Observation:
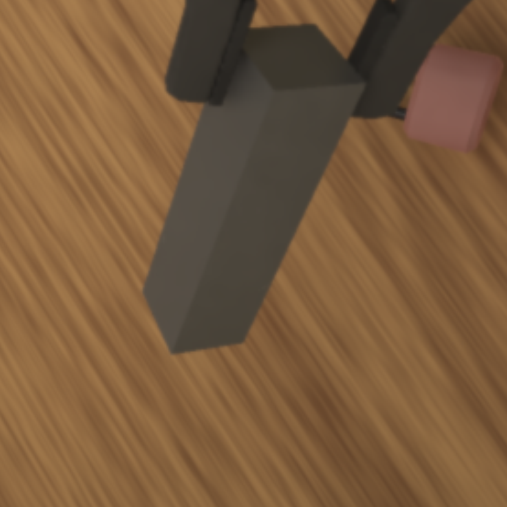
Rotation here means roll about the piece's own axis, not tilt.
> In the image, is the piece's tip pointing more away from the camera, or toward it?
Away
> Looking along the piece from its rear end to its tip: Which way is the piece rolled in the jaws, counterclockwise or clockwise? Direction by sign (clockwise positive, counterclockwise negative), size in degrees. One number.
-17.9
